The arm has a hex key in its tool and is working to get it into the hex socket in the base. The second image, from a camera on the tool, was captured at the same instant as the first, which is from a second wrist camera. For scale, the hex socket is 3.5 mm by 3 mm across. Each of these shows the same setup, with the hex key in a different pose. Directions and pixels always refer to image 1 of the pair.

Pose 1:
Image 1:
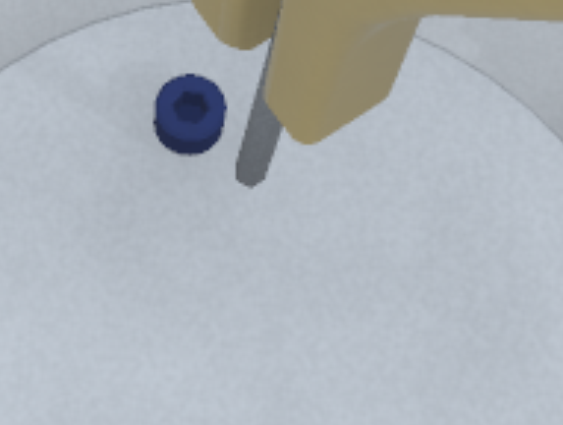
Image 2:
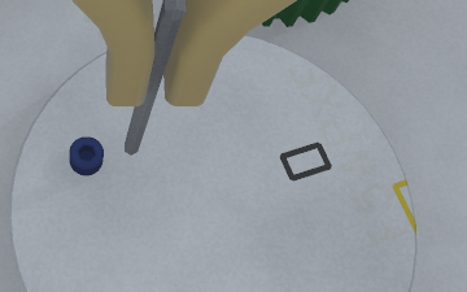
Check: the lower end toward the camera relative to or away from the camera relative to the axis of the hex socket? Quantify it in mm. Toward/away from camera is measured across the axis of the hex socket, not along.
toward, 5.8 mm

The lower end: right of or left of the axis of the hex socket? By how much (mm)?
right, 6.8 mm
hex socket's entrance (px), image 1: (190, 105)

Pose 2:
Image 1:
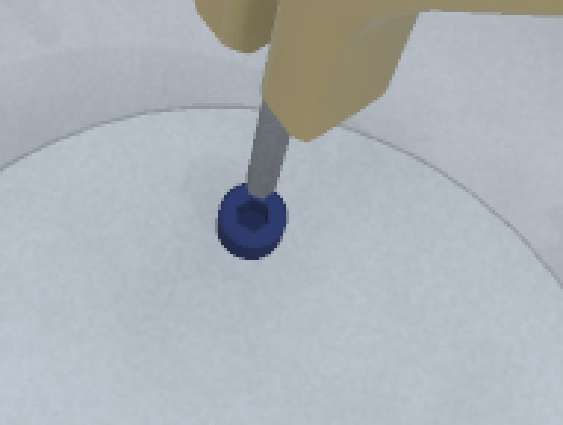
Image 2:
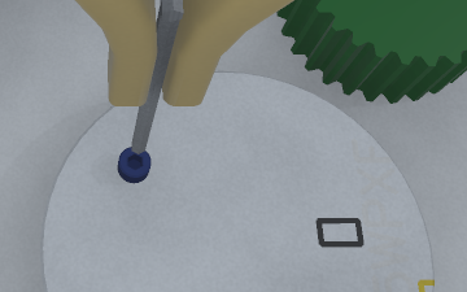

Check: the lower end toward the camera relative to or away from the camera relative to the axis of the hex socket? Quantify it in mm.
0.0 mm

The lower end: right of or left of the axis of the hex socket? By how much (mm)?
0.0 mm
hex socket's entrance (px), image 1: (253, 213)

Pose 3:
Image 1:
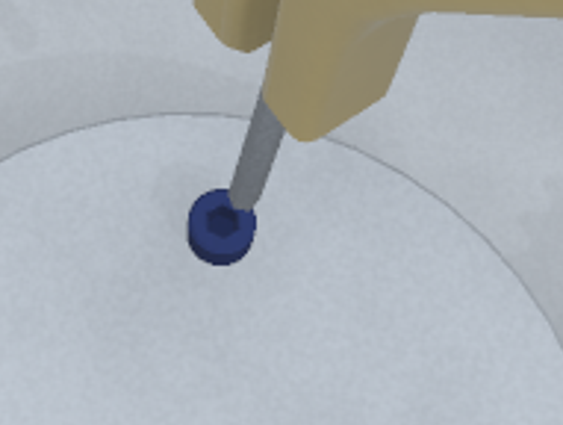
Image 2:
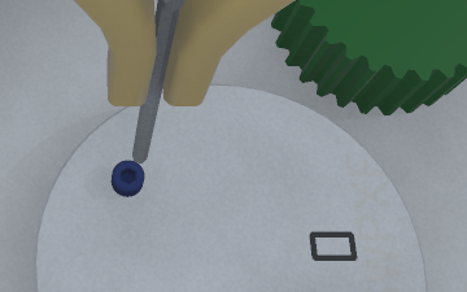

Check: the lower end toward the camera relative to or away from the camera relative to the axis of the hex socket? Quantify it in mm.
toward, 0.6 mm

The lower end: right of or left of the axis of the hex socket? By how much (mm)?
right, 1.6 mm
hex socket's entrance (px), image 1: (222, 220)
